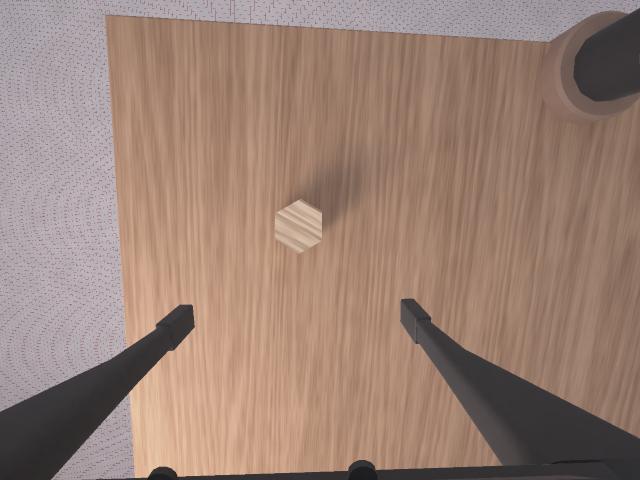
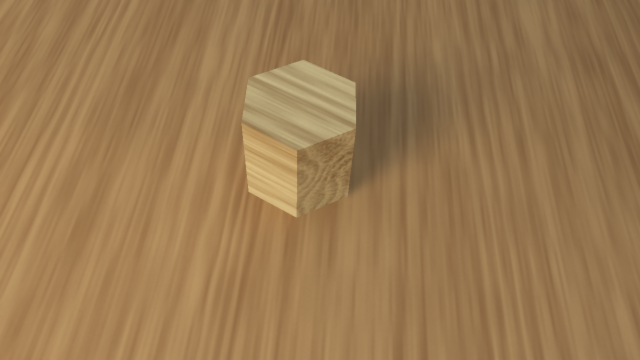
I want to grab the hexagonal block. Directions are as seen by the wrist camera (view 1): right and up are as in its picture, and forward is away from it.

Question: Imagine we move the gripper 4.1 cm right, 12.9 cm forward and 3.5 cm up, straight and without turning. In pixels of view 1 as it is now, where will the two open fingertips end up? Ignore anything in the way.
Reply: (296, 243) and (405, 240)

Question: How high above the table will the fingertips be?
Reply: 2.4 cm

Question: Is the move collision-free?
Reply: No.

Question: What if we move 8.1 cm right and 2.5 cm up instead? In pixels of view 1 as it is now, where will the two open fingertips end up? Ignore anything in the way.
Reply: (356, 266) and (561, 261)

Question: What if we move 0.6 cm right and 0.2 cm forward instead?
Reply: (208, 314) and (410, 309)
